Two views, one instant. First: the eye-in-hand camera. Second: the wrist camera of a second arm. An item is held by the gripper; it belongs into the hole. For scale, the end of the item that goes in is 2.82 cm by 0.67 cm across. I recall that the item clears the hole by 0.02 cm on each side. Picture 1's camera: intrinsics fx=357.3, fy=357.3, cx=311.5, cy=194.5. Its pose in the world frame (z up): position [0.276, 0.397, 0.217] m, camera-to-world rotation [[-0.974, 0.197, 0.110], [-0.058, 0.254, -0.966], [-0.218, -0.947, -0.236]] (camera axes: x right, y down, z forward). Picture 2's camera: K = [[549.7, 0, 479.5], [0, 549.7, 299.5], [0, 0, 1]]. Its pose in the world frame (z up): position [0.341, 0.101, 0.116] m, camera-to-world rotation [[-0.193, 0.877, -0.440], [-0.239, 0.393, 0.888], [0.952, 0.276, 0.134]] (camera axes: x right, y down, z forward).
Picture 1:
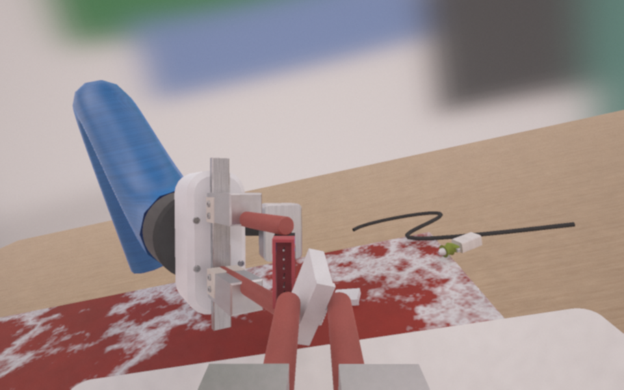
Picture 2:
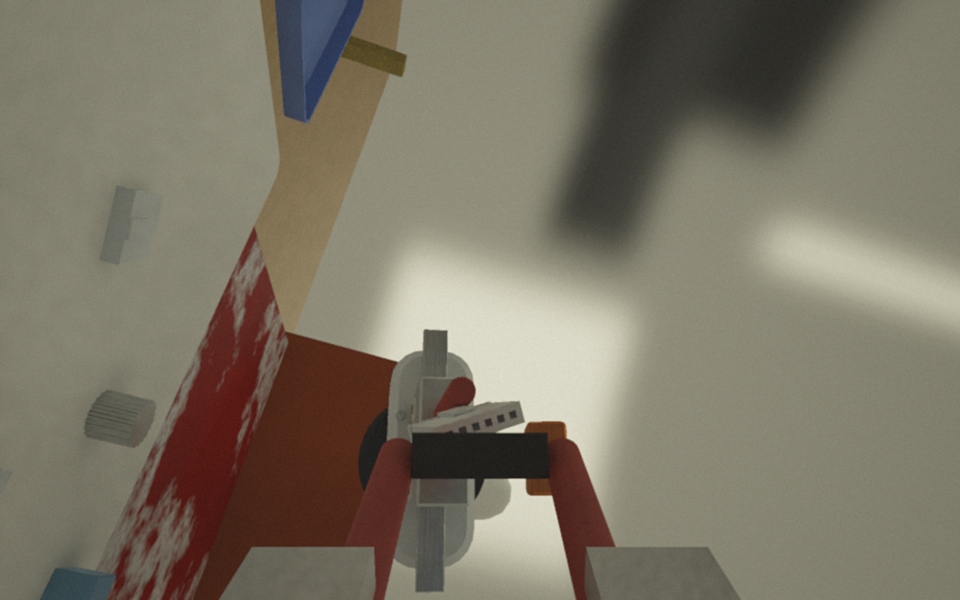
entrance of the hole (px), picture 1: (283, 274)

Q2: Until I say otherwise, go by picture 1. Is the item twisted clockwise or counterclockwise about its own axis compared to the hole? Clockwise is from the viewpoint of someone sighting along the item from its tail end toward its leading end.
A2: clockwise

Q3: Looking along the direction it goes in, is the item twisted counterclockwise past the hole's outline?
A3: No.
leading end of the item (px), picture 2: (482, 424)
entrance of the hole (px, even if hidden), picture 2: (479, 458)

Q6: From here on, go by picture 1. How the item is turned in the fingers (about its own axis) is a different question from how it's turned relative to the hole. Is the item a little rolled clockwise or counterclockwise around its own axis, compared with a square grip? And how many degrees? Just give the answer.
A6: clockwise, 19.0 deg
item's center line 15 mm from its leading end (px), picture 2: (462, 424)
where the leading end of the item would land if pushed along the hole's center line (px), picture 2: (482, 422)
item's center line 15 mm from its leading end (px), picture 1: (310, 300)
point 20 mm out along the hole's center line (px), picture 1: (281, 285)
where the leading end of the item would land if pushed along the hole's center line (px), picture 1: (305, 272)

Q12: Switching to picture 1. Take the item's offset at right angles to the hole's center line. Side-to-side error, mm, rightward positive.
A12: 10 mm
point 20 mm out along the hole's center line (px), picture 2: (479, 461)
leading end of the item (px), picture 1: (305, 276)
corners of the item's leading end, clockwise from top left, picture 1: (308, 247), (323, 251), (302, 301), (288, 299)
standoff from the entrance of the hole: 7 mm

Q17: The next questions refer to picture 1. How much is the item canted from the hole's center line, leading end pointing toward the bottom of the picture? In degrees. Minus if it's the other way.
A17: -24.7

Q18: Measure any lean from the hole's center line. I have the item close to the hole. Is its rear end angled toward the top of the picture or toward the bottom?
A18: Bottom
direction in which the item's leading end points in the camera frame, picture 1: [-0.13, -0.43, 0.89]
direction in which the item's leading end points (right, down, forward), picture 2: [0.42, -0.19, -0.89]

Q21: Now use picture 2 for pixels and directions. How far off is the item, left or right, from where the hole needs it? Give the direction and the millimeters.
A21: 1 mm right

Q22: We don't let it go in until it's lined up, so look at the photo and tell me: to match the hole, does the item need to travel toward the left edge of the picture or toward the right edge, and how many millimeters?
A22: Toward the left edge, 1 mm
